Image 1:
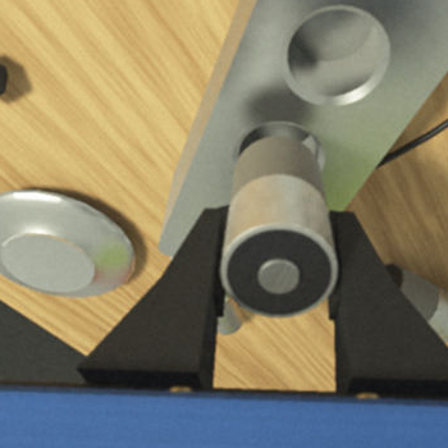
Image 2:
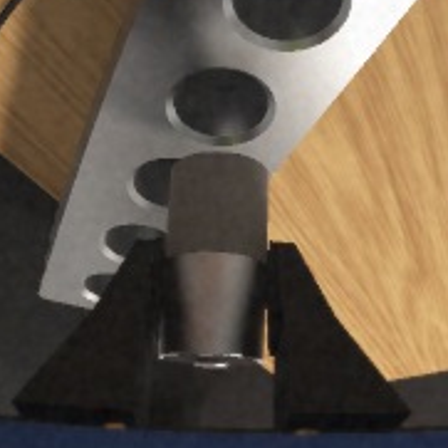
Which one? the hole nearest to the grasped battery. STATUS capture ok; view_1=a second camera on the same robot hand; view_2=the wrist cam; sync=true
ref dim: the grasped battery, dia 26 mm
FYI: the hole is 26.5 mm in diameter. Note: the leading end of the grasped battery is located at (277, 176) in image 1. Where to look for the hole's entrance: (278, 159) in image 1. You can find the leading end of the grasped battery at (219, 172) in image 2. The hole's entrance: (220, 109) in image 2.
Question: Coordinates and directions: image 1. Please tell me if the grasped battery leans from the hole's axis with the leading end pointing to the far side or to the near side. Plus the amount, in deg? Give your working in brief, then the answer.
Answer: Leading end at (277, 176)
50 mm back along its center line: (279, 274)
If it were straight, that would be at (274, 316)
The difference has a component of 34.9 px to the near side
At about 2.57 px/mm, that's 34.9 / 2.57 = 13.6 mm
Its rear end leans asin(13.6 / 50) = 16° that way, so its leading end points to the far side
Final answer: far side, 16°
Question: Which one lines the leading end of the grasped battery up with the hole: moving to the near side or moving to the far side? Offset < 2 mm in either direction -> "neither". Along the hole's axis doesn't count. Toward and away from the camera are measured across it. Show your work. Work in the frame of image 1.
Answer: Image 1: leading end at (277, 176), hole at (278, 159)
Image 2: leading end at (219, 172), hole at (220, 109)
Let g be the gap along the axis, d the offset away from image 1's camera, and s the offset to the right in image 1
s ≈ -0.2 mm
In image 1 it looks 5.0 mm out along the axis: 0.64 g + 0.77 d = 5.0
In image 2 it looks 16.9 mm out along the axis: 0.69 g - 0.72 d = 16.9
Solving: g = 16.7 mm, d = -7.4 mm
Final answer: far side
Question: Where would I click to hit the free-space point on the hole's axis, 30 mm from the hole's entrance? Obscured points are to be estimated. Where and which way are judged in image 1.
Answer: (277, 225)
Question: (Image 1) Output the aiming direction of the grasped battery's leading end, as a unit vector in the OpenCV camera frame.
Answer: [0.02, -0.54, 0.84]
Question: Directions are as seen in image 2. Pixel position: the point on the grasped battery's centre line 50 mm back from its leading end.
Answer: (210, 360)
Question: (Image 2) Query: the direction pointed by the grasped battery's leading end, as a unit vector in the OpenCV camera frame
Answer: [0.05, -0.97, 0.24]
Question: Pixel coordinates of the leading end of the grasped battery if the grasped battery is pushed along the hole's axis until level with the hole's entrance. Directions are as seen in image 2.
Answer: (221, 127)
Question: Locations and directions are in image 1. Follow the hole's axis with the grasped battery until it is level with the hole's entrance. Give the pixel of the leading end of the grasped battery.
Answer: (278, 141)
